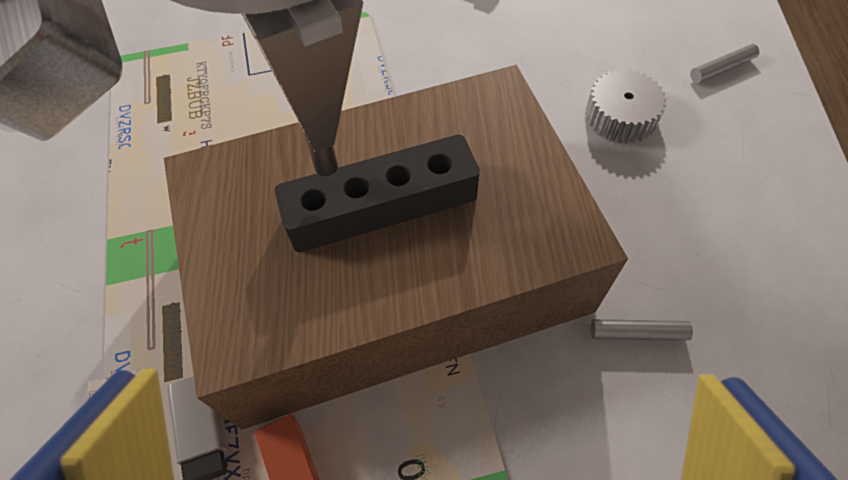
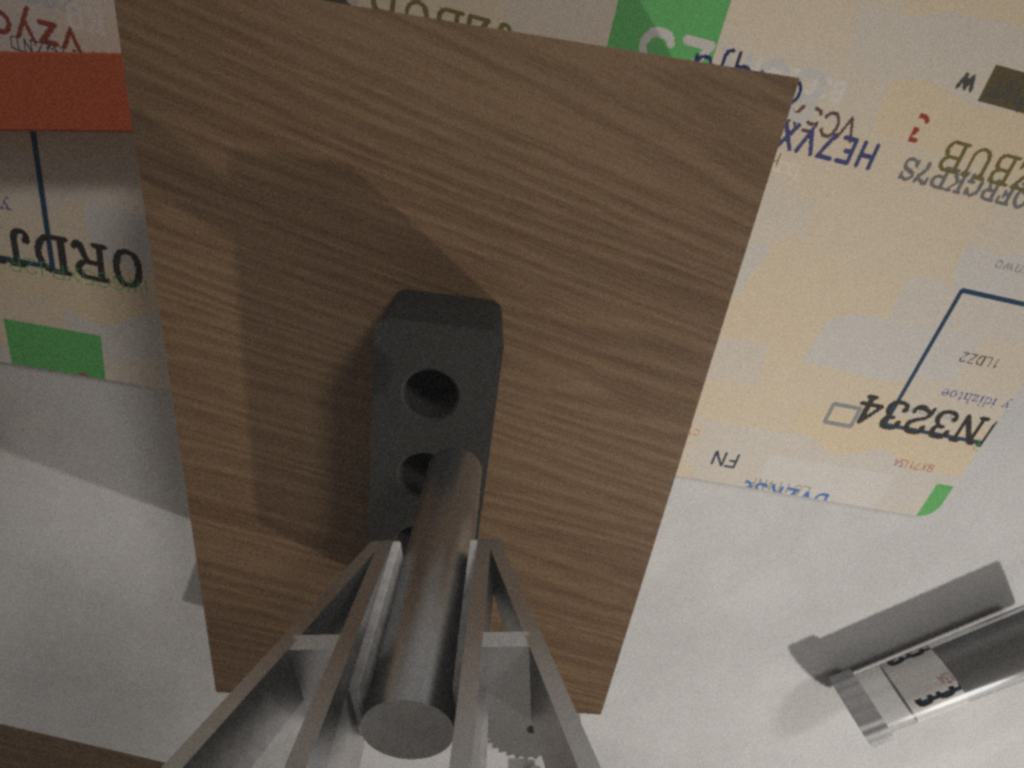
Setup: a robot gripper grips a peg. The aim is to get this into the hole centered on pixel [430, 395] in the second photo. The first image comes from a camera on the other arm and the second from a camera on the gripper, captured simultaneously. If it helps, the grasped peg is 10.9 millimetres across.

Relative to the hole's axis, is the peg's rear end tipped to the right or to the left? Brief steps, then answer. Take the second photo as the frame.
Tip at (455, 470)
50 mm back along its center line: (411, 709)
If it were straight, that would be at (427, 709)
The difference has a component of 15.8 px to the left
At about 8.41 px/mm, that's 15.8 / 8.41 = 1.9 mm
Its rear end leans asin(1.9 / 50) = 2° that way, so its tip points to the right
Answer: left
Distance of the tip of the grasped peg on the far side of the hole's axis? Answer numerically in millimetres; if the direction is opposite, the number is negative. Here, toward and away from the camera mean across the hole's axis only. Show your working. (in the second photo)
The second photo: tip at (455, 470), hole at (430, 395)
The first photo: tip at (326, 166), hole at (313, 199)
Let g be the gap along the axis, d the offset away from the second photo's camera, and s the offset to the right in the second photo
s ≈ 7.8 mm
In the second photo it looks 13.7 mm out along the axis: 0.46 g + 0.89 d - 0.06 s = 13.7
In the first photo it looks 12.6 mm out along the axis: 0.58 g - 0.09 d + 0.81 s = 12.6
Solving: g = 12.3 mm, d = 9.6 mm
Answer: 9.6
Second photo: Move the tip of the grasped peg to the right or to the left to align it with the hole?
left
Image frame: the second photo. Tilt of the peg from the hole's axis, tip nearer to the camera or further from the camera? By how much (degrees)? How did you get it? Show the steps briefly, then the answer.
If it were straight, the peg would be seen about 34° from end-on
It's seen about 35° from end-on
Its rear end leans 35 - 34 = 1° further from the camera, so its tip points nearer to the camera
Answer: nearer, 1°
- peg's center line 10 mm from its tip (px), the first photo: (322, 153)
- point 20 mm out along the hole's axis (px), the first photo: (304, 174)
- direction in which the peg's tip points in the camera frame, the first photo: [0.01, 0.46, 0.89]
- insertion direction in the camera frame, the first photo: [0.02, 0.49, 0.87]
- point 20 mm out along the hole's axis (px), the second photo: (418, 444)
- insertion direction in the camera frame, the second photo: [-0.03, -0.42, 0.90]
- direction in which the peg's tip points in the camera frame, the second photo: [0.01, -0.43, 0.90]
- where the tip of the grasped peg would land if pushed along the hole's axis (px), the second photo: (458, 439)
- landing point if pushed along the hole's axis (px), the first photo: (330, 182)
